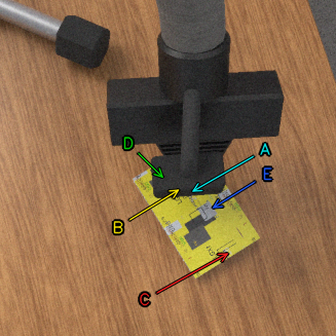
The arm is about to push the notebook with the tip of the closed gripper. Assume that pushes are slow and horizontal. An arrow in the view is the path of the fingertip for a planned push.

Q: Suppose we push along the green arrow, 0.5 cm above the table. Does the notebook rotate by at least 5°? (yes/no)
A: no
